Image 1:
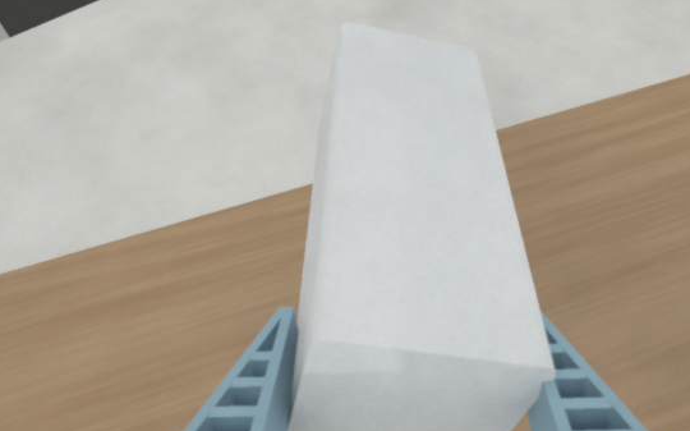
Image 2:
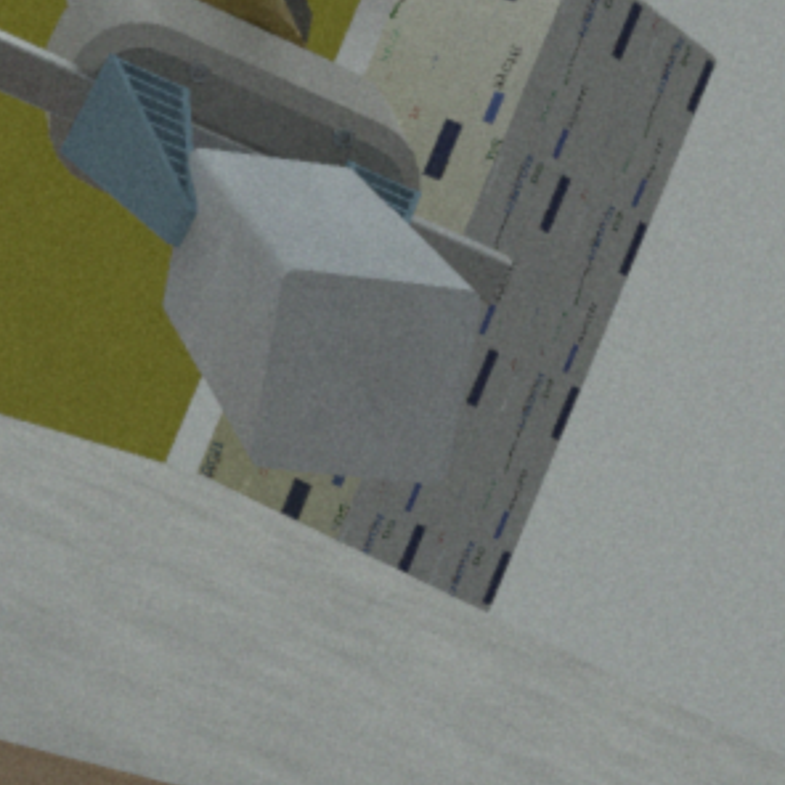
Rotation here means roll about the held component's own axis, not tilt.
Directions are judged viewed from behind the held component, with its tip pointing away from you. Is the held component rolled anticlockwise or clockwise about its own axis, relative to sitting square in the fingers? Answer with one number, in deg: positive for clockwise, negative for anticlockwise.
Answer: 16
